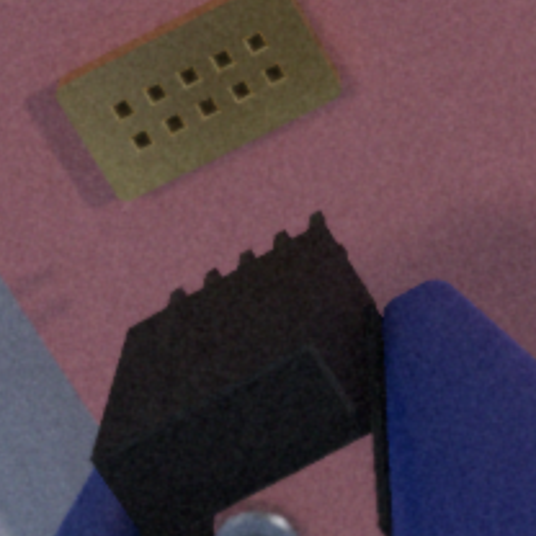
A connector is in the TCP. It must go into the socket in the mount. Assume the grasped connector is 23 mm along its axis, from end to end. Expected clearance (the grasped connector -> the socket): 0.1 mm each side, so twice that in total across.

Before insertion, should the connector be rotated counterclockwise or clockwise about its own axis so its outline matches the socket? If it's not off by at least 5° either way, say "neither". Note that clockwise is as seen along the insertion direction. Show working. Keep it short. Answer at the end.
Across its tip, its midline runs from (185, 312) to (333, 231)
Matched to the socket, that would run from (182, 308) to (336, 235)
So it's rolled about 3° counterclockwise
So: neither
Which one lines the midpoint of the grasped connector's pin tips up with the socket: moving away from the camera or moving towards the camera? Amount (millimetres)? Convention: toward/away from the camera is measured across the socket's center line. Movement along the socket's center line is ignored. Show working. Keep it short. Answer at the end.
Tip at (259, 272), socket at (198, 92)
Gap along the axis ≈ 12.9 mm
Pushed straight in, it lands at (261, 184)
Its miss has a component of 87.9 px away from the camera
Scale that way ≈ 13.61 px/mm
Offset = 87.9 / 13.61 = 6.5 mm
So: 6.5 mm towards
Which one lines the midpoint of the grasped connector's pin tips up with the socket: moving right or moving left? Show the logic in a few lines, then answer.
Tip at (259, 272), socket at (198, 92)
Gap along the axis ≈ 12.9 mm
Pushed straight in, it lands at (261, 184)
Its miss has a component of 68.4 px right
Scale that way ≈ 14.87 px/mm
Offset = 68.4 / 14.87 = 4.6 mm
So: left
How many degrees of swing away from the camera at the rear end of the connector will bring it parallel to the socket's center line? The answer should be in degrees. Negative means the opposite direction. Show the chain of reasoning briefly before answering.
If it were straight, the connector would be seen about 27° from end-on
It's seen about 23° from end-on
Its rear end leans 27 - 23 = 4° towards the camera, so its tip points away from the camera
So: 4
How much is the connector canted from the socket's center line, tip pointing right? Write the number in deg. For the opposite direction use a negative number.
3
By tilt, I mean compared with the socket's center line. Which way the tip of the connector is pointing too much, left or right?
It points too much to the right.
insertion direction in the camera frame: [0.00, -0.36, 0.93]
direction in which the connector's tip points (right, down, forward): [0.05, -0.29, 0.96]
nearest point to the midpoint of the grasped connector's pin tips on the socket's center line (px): (190, 173)
